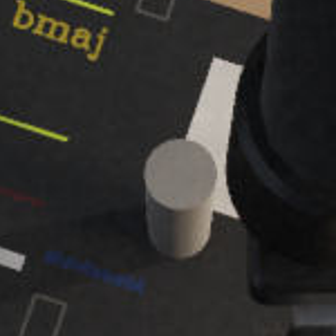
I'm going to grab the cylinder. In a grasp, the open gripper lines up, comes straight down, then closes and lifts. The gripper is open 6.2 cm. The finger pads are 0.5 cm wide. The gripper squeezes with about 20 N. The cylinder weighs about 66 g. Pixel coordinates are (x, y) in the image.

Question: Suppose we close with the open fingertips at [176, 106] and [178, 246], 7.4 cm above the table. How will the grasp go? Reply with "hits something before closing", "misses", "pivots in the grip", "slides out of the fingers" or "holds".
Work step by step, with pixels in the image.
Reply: Way in: clear.
The fingers overlap it by 3.2 cm from their tips.
Width at the pads: 3.1 cm
Once gripped, the pads press on it head-on.
Weight: about 66 g
Center of mass: [179, 203], 0.1 cm horizontally from the middle of where it's gripped
The pads can hold that.
Answer: holds
